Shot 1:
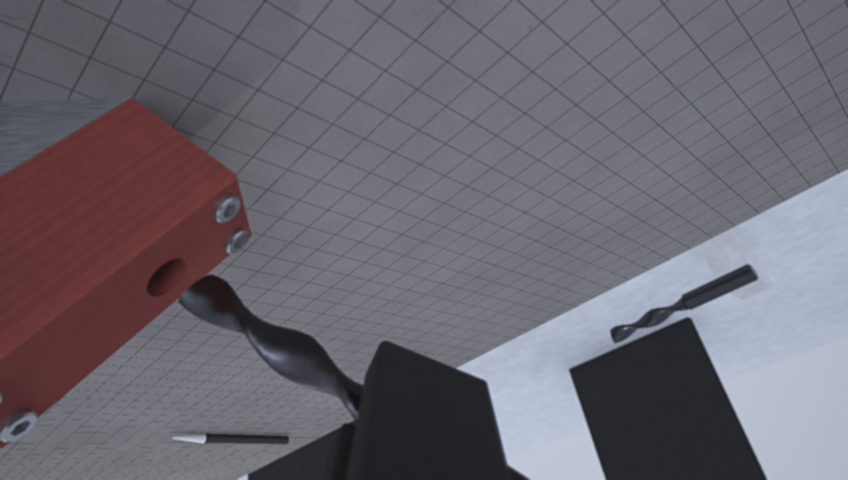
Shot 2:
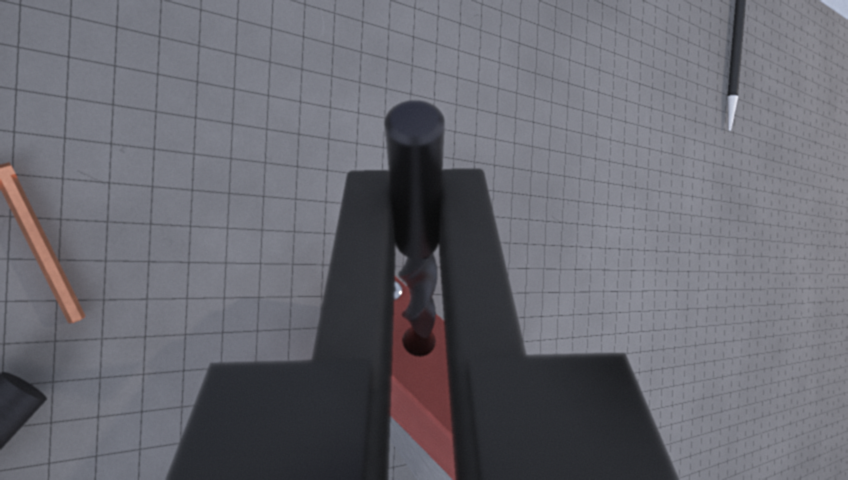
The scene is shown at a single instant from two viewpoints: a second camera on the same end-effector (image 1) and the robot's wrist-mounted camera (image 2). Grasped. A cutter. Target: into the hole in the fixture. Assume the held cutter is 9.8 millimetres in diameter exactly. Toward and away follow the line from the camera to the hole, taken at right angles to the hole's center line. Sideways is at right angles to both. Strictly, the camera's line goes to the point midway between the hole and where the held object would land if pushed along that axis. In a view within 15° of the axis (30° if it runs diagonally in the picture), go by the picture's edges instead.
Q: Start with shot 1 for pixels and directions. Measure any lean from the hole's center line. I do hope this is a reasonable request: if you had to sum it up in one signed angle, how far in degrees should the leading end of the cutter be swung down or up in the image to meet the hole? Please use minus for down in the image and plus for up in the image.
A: +4.5°

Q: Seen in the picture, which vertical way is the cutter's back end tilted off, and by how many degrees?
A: Up, 4.5°

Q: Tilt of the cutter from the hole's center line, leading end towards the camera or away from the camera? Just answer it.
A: Away

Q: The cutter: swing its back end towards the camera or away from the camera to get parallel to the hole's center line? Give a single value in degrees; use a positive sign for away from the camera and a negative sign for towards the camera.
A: +5.2

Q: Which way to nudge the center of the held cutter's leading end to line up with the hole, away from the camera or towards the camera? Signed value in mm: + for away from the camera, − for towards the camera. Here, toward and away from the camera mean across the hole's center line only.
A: -1.9

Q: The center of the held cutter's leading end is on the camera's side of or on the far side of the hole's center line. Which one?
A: Far side

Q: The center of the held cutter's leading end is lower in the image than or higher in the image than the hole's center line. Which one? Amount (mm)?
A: Higher, 2.1 mm
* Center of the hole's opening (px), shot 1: (167, 277)
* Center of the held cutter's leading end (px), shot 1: (196, 288)
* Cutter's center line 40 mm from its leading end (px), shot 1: (341, 386)
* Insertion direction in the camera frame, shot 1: [-0.80, -0.56, 0.23]
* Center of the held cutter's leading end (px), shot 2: (418, 324)
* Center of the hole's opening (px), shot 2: (419, 340)
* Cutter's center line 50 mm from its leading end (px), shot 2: (417, 237)
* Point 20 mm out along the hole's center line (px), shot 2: (426, 312)
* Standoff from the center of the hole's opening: 5.9 mm
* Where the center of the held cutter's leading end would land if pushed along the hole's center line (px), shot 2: (416, 332)
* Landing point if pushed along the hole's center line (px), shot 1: (178, 273)
